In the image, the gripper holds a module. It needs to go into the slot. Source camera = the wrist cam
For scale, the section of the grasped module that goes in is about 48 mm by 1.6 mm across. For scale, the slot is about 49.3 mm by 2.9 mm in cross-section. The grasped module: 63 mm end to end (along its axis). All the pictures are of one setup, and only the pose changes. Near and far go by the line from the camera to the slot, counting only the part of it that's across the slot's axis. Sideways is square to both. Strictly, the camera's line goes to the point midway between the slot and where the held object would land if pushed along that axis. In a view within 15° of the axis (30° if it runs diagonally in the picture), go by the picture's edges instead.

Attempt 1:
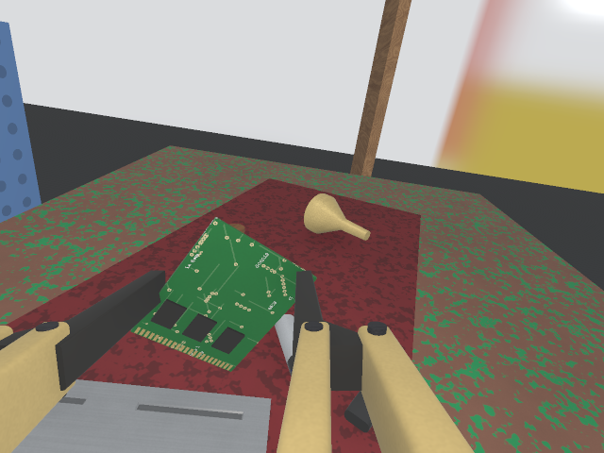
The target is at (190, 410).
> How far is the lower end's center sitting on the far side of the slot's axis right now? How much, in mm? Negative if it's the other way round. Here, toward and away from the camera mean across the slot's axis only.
0.9

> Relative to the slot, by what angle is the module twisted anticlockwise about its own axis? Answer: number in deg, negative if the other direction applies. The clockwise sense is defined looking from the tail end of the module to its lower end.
9.2

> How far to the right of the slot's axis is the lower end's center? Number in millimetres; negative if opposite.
-2.9

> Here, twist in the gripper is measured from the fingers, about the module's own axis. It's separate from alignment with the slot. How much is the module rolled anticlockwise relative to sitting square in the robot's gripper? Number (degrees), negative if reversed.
10.6
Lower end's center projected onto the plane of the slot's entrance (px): (183, 410)

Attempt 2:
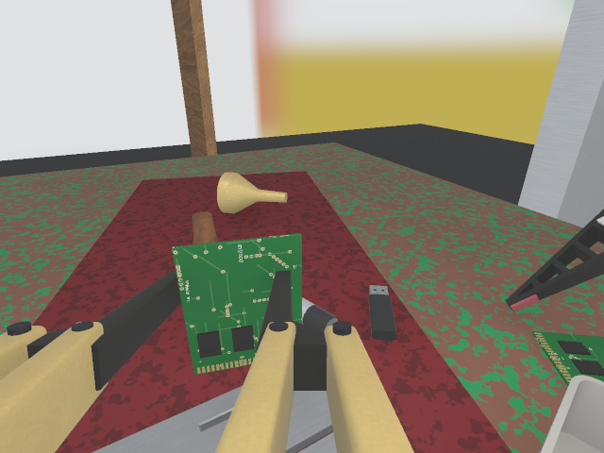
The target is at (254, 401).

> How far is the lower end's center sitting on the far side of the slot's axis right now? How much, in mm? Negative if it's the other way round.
6.6

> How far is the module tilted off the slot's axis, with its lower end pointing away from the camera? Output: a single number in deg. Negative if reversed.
0.0

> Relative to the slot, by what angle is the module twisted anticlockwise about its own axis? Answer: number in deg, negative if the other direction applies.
-16.5

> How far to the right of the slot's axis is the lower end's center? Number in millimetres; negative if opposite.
-0.7

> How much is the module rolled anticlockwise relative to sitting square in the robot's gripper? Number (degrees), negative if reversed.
13.5
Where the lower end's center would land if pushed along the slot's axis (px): (252, 389)

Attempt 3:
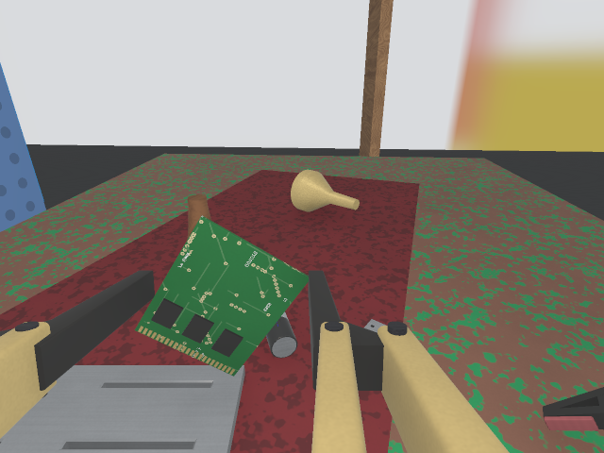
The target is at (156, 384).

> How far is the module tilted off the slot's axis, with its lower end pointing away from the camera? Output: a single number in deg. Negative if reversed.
16.8

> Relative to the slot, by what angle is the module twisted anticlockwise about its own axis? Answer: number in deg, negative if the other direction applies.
0.0

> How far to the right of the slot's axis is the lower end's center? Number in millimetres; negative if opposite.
14.3

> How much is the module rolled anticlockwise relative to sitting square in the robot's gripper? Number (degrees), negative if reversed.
-0.1
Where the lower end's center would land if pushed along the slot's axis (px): (190, 379)

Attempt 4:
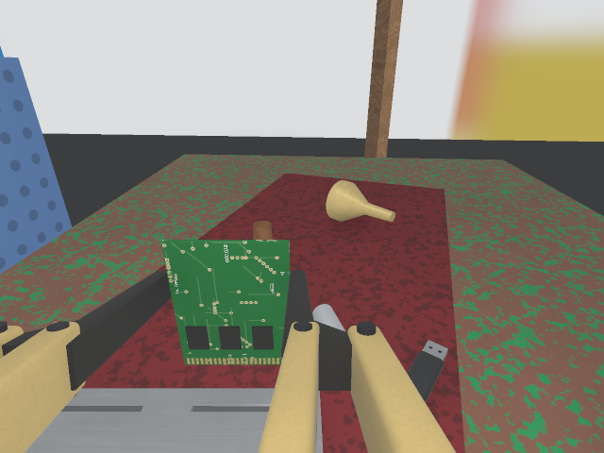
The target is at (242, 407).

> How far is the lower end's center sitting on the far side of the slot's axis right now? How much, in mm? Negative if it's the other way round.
0.1

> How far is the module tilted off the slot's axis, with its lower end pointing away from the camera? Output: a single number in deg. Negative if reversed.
-0.6

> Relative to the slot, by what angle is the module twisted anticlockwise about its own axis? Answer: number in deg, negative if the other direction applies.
0.0

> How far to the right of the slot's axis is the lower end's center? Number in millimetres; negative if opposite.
0.1

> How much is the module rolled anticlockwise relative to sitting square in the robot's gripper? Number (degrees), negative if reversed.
0.0
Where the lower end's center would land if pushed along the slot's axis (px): (243, 407)

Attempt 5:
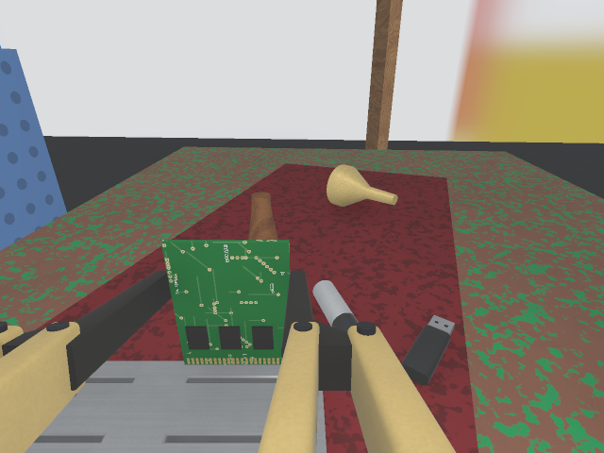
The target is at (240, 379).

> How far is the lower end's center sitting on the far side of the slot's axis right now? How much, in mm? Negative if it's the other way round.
0.0

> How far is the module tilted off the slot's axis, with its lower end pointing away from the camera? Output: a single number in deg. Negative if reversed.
0.0

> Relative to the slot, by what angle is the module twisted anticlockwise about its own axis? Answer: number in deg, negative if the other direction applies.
0.0

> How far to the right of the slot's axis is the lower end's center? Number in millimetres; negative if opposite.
0.0

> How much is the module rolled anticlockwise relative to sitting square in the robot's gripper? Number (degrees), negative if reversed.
0.0
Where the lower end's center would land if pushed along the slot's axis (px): (240, 379)

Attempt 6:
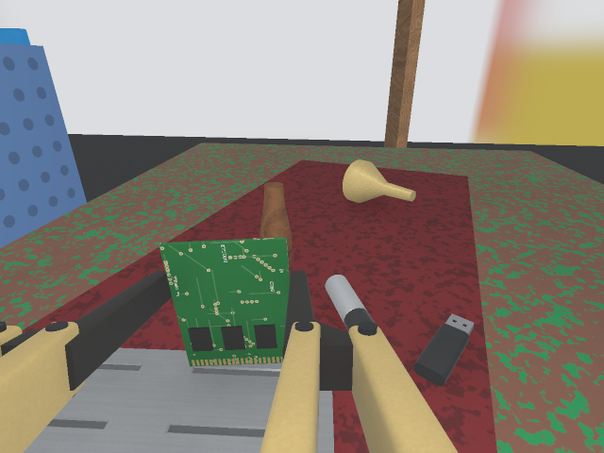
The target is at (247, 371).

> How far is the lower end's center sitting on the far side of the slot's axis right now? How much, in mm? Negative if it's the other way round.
2.4

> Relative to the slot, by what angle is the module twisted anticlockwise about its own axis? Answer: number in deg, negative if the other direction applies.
3.0

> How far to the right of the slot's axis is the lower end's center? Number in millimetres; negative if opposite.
-1.4

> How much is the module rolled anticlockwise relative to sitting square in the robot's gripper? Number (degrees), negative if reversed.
0.0
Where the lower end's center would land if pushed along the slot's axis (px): (243, 368)

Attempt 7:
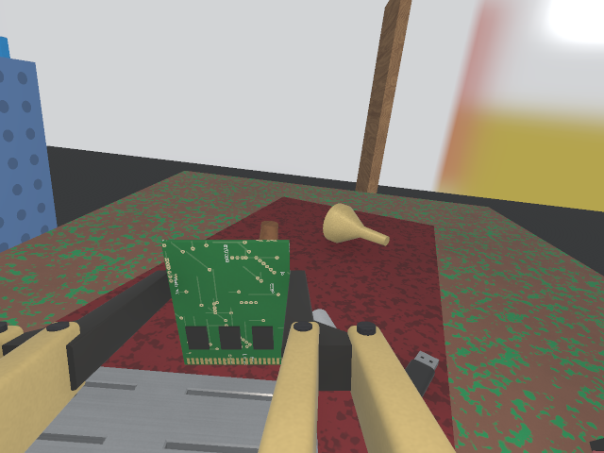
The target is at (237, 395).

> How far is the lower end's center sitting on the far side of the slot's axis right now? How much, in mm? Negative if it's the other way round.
-4.7

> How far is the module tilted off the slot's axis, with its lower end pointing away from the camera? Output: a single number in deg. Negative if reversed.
5.0

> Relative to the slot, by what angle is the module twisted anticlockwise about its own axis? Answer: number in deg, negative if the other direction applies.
0.0

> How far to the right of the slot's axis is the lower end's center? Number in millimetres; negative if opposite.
-0.6

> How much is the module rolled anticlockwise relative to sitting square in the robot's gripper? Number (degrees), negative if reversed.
0.0
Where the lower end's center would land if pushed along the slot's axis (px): (236, 402)
